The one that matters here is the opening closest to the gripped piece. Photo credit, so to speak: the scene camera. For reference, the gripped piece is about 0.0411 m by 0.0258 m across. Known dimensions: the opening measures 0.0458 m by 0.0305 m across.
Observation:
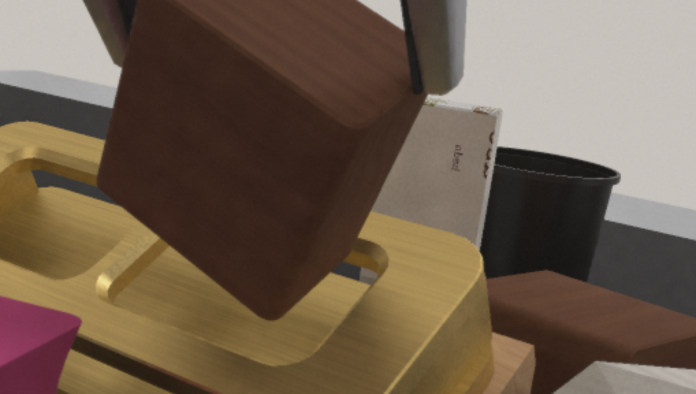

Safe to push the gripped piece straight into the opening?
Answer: No. Tilt the gripped piece's rear end 23 degrees to the left and 16 degrees further from the camera, pivoting on its leading end. Then slide it straight in.
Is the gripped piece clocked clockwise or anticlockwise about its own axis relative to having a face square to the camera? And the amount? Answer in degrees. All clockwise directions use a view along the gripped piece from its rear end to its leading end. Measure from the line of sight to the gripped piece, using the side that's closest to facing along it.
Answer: Clockwise, 24 degrees
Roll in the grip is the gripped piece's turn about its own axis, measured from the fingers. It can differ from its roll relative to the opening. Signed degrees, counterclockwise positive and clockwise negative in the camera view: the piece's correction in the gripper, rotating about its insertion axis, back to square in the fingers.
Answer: 10°
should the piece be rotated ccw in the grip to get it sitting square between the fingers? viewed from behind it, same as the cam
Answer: yes
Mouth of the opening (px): [237, 272]
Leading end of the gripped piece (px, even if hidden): [222, 217]
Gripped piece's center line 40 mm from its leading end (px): [285, 42]
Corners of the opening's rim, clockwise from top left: [93, 289], [193, 197], [389, 254], [292, 365]
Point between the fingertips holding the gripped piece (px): [276, 76]
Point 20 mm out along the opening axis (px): [213, 183]
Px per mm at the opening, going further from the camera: 3.4
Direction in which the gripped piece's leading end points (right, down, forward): [-0.22, 0.68, 0.70]
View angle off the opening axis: 52 degrees
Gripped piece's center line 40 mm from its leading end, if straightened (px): [169, 15]
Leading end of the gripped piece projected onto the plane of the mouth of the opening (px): [237, 272]
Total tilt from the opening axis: 28 degrees
